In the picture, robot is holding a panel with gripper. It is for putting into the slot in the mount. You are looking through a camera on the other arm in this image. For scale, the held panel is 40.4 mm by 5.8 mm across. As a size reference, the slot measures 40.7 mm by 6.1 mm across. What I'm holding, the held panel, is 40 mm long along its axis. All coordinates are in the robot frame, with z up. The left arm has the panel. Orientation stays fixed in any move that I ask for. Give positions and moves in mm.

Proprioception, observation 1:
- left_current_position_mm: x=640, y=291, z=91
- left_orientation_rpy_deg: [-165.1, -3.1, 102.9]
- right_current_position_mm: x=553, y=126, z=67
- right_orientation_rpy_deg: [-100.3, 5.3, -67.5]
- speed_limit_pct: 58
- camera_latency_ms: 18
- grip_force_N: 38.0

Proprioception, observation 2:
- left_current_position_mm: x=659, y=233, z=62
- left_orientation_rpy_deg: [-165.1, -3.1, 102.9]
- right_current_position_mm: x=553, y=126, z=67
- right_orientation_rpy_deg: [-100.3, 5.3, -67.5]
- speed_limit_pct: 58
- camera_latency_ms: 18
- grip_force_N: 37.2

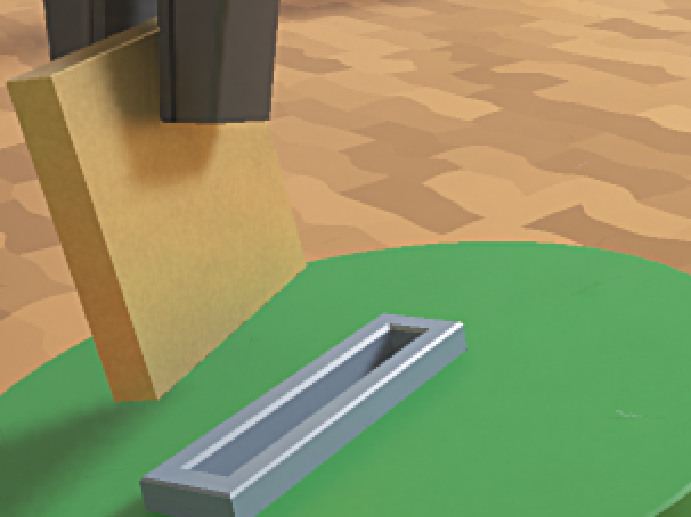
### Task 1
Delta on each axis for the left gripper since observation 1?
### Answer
x=19, y=-58, z=-29

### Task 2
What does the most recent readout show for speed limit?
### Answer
58%

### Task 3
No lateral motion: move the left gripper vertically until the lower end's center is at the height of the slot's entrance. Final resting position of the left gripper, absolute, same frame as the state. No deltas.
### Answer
x=659, y=233, z=55
